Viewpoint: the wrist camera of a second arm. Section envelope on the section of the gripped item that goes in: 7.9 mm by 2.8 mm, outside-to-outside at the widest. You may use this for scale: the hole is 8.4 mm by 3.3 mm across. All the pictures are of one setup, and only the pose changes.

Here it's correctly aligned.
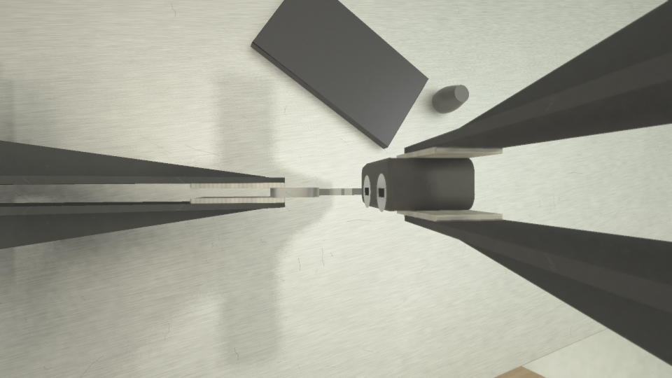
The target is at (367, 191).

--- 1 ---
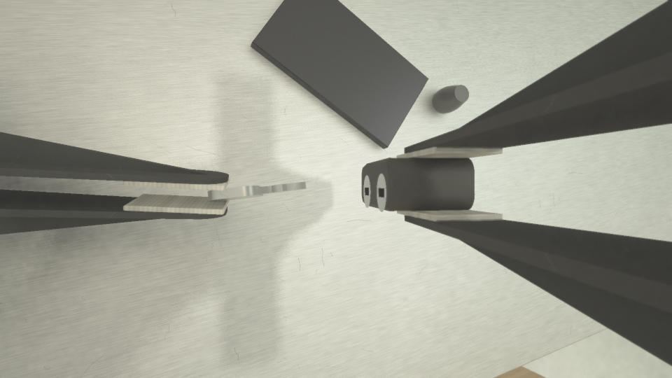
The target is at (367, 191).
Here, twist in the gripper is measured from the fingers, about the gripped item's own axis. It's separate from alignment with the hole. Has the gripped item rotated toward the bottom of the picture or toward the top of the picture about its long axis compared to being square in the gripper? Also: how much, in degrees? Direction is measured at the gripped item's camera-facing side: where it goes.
13° up
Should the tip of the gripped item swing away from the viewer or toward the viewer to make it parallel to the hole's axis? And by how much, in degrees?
6° away
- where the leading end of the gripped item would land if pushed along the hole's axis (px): (369, 184)
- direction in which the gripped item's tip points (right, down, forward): [0.99, -0.12, 0.02]

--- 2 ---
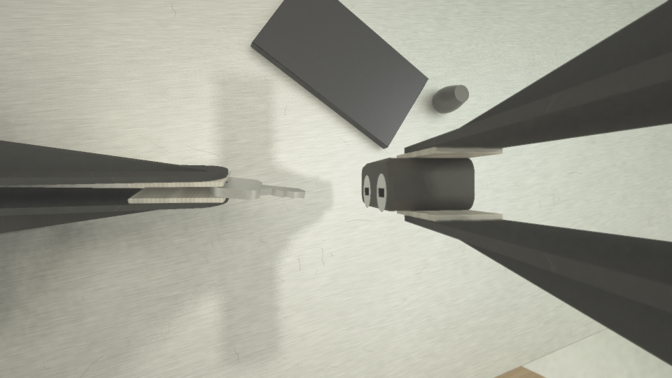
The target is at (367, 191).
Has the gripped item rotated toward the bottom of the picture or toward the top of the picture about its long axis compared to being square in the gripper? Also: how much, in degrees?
0°
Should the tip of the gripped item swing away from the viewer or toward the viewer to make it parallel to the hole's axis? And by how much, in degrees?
0°
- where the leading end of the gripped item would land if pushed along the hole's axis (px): (365, 193)
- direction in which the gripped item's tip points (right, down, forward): [0.99, 0.10, 0.13]

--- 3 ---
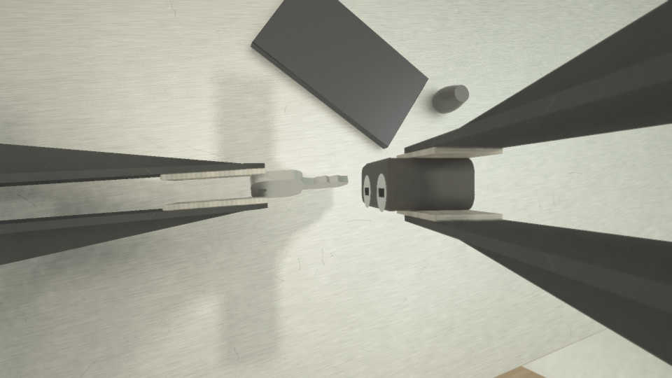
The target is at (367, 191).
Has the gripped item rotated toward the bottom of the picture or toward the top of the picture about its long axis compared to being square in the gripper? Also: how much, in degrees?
20° up
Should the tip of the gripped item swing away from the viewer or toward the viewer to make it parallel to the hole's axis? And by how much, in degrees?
5° toward
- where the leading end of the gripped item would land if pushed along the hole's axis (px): (371, 179)
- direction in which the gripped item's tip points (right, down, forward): [0.97, -0.07, 0.21]

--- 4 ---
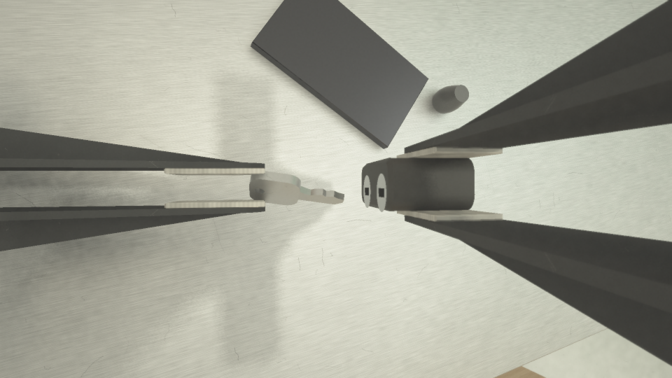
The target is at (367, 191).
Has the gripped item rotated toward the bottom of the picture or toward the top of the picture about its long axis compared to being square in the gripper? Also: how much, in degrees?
28° up
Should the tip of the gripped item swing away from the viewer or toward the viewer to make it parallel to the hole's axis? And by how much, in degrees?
1° toward
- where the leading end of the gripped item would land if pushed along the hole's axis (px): (369, 198)
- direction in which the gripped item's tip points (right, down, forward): [0.98, 0.14, 0.14]

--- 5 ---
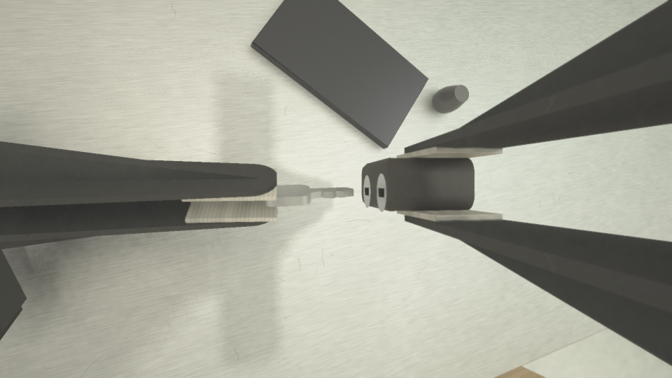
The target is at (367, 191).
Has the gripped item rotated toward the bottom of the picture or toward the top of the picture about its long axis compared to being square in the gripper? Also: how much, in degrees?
17° up
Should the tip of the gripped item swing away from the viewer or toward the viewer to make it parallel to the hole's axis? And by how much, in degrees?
0°
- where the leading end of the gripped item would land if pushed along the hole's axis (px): (366, 192)
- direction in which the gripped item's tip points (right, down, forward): [0.99, -0.04, 0.13]

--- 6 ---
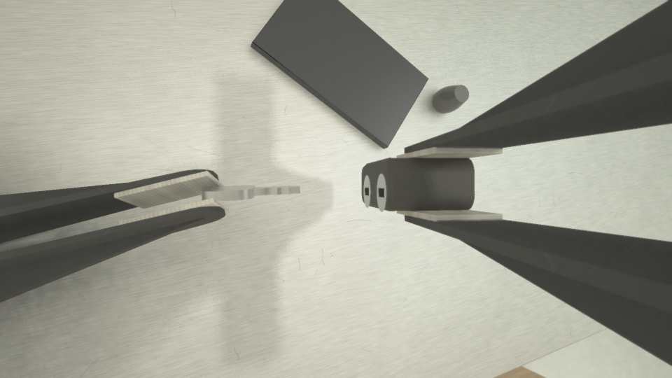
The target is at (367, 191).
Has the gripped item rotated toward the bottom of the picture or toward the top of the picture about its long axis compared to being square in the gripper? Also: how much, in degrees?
21° down
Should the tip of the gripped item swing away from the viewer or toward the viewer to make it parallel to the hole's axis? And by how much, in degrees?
0°
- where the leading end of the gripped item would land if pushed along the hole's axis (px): (368, 188)
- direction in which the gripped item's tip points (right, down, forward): [0.99, -0.05, 0.13]

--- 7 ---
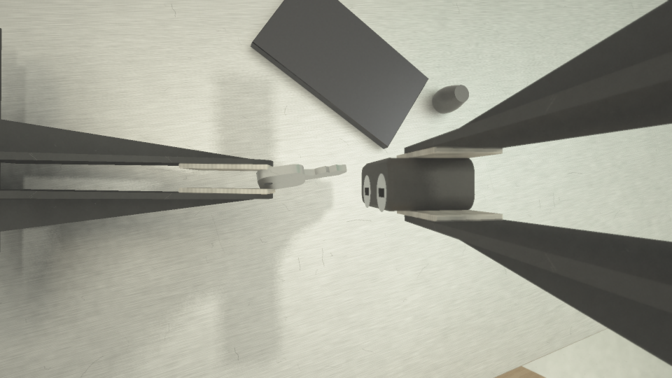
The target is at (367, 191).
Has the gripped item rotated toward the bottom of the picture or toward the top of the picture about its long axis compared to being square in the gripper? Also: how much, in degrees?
16° up
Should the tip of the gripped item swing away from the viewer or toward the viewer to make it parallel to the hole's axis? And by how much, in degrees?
0°
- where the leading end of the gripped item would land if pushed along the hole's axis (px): (364, 168)
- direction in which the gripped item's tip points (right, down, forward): [0.98, -0.15, 0.12]
